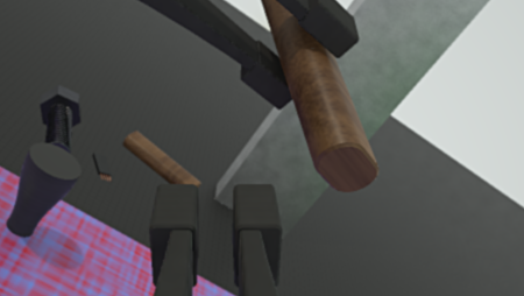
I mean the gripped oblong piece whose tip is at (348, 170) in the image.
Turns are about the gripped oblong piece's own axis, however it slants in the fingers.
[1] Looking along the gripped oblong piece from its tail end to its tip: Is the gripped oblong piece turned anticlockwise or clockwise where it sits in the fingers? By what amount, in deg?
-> 14° anticlockwise
